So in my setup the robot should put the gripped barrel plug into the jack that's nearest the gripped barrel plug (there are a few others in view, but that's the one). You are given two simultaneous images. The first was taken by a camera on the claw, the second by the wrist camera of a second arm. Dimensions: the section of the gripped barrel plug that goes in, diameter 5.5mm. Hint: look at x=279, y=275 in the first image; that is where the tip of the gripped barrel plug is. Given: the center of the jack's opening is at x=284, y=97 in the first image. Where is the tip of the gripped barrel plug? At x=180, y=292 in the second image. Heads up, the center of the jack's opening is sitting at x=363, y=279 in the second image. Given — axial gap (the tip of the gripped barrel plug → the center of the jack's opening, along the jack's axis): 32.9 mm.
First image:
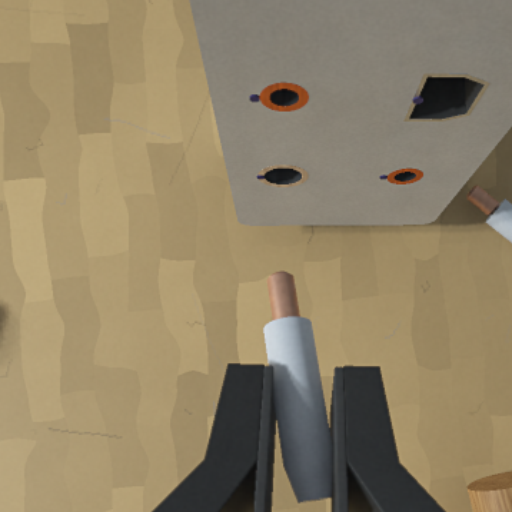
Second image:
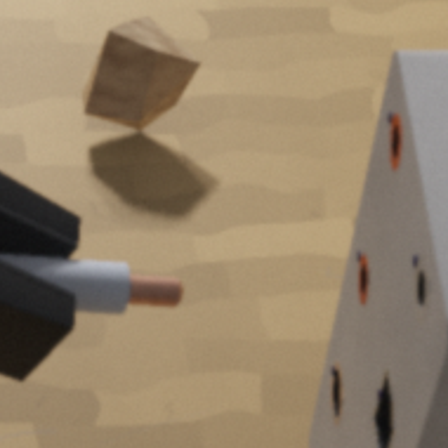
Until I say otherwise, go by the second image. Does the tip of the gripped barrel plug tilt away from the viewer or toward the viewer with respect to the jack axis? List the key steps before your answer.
If it were straight, the gripped barrel plug would be seen about 86° from end-on
It's seen about 72° from end-on
Its back end leans 86 - 72 = 14° toward the viewer, so its tip points away from the viewer
Answer: Away
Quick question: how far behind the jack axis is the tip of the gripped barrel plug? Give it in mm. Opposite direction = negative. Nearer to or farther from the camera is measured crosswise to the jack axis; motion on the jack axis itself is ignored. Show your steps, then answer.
The second image: tip at x=180, y=292, jack at x=363, y=279
The first image: tip at x=279, y=275, jack at x=284, y=97
Let g be the gap along the axis, d the offset away from the second image's camera, and s the offset downward in the second image
s ≈ 2.6 mm
In the second image it looks 33.4 mm out along the axis: 0.98 g + 0.19 d = 33.4
In the first image it looks -1.9 mm across the axis (right is positive): -0.67 d + 0.74 s = -1.9
Solving: g = 33.0 mm, d = 5.7 mm
Answer: 5.7
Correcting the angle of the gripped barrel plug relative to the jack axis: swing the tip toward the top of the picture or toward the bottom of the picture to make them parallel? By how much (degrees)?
Up, 3°
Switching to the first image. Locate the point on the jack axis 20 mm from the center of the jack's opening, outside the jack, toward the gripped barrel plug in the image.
x=287, y=200
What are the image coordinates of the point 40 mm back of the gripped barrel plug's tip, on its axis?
x=310, y=473
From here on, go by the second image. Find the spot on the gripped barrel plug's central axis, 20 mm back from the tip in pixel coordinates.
x=75, y=285
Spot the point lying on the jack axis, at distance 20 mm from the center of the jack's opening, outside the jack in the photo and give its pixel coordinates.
x=253, y=279
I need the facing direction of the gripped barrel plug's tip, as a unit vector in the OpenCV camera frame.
[0.96, 0.04, 0.28]
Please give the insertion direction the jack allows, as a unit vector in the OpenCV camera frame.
[1.00, 0.00, 0.04]
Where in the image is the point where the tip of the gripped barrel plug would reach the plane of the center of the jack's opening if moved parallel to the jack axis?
x=357, y=293
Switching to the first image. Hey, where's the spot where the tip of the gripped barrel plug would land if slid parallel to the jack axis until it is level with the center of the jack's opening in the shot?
x=275, y=115
